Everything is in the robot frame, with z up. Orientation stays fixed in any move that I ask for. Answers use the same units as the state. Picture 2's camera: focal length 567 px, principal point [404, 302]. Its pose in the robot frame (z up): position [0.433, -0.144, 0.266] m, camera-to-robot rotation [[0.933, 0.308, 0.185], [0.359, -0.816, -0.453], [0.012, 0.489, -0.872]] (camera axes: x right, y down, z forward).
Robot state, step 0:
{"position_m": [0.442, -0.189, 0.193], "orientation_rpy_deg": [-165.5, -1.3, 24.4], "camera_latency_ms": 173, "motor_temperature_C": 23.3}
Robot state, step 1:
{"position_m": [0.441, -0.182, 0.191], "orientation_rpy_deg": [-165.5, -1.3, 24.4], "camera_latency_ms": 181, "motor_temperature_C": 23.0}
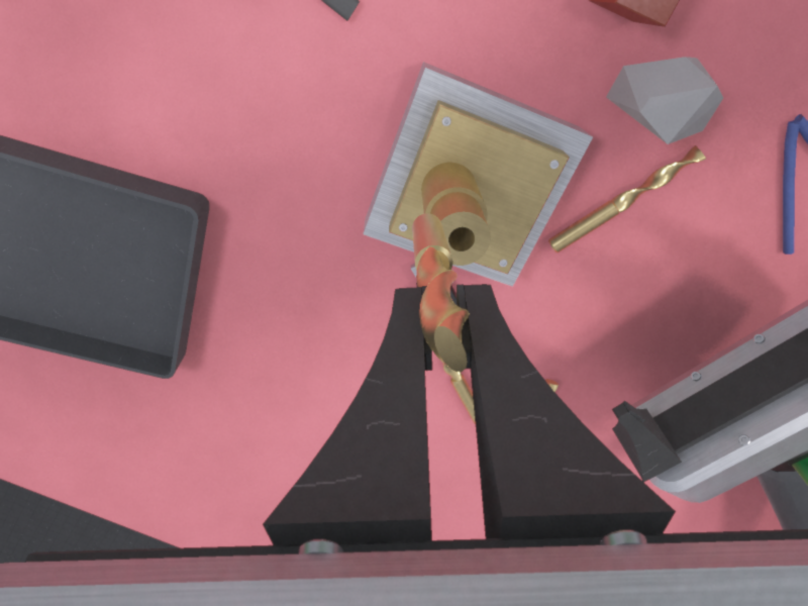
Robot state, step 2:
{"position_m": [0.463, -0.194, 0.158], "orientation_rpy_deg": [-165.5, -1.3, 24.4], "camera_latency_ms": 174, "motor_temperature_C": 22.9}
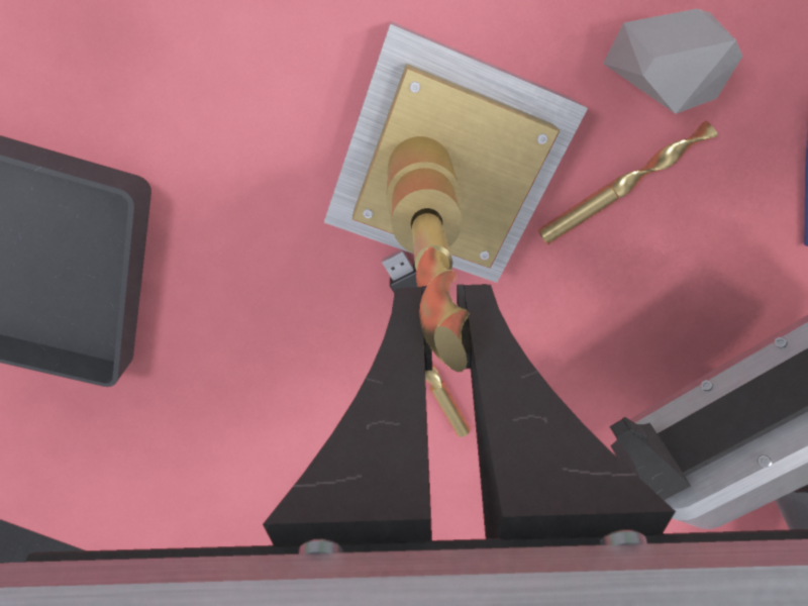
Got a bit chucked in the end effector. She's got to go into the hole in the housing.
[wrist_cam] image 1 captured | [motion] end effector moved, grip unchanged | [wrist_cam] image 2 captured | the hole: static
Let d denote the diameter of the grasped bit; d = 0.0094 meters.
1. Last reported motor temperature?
22.9 C
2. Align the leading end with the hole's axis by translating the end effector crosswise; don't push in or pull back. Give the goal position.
[0.463, -0.193, 0.158]
